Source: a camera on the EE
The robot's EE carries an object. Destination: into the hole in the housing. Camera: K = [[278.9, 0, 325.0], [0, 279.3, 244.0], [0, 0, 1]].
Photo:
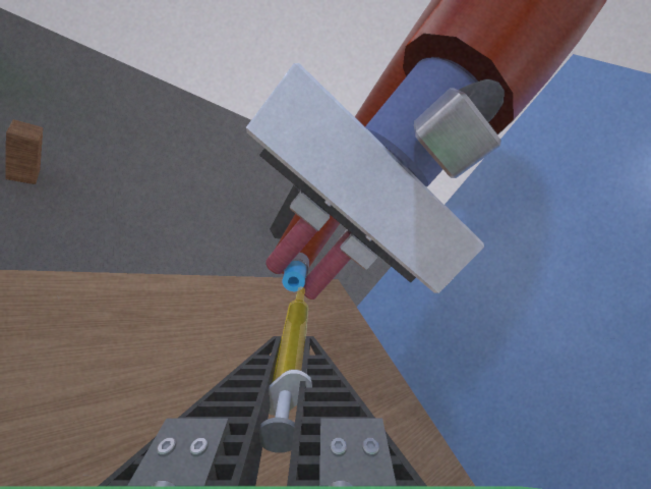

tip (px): [301, 289]
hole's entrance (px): [293, 281]
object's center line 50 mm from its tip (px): [292, 346]
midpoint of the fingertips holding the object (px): [293, 339]
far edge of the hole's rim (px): [292, 286]
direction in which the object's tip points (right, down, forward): [-0.01, -0.34, 0.94]
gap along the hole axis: 18.4 mm
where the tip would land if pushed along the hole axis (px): [303, 276]
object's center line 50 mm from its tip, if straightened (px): [292, 347]
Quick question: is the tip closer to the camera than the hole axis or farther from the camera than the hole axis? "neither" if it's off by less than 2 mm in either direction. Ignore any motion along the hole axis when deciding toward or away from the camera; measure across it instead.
closer
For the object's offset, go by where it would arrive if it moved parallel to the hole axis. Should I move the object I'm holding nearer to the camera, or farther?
I should move it farther.
